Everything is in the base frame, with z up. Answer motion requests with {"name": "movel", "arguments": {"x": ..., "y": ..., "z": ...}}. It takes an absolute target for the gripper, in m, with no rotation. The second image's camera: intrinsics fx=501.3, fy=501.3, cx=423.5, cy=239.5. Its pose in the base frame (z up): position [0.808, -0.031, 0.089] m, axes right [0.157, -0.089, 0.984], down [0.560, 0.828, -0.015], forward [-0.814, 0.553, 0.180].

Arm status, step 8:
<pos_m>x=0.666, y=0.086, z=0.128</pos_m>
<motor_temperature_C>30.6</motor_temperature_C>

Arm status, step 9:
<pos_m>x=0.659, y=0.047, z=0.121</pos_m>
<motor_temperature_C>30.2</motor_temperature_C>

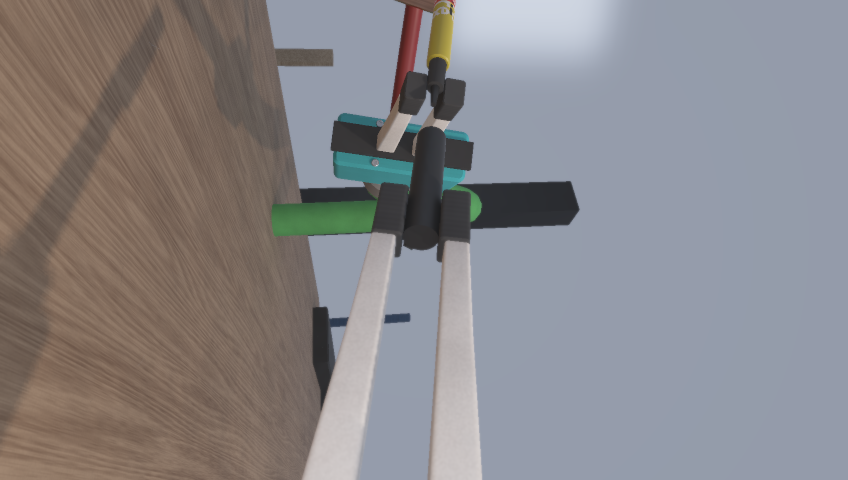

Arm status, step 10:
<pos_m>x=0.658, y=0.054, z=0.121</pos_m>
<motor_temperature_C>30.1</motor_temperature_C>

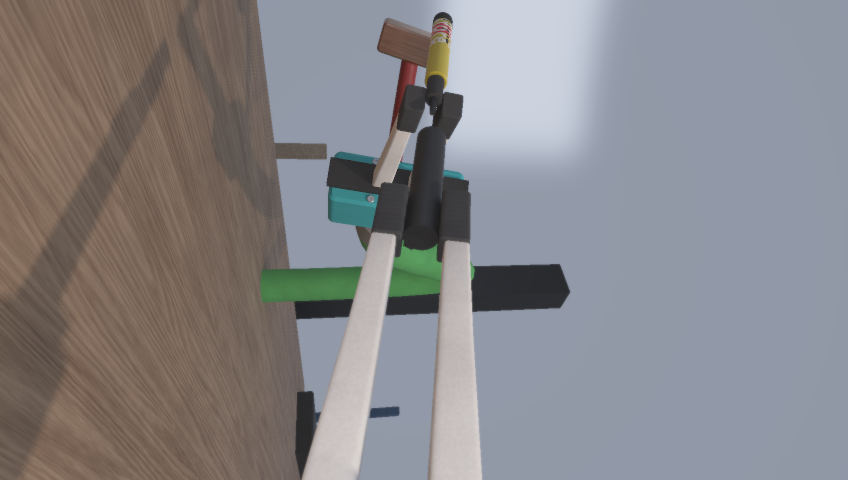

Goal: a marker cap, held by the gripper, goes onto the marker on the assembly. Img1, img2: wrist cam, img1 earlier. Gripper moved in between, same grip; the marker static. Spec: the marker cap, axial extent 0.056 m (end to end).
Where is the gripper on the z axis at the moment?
0.121 m
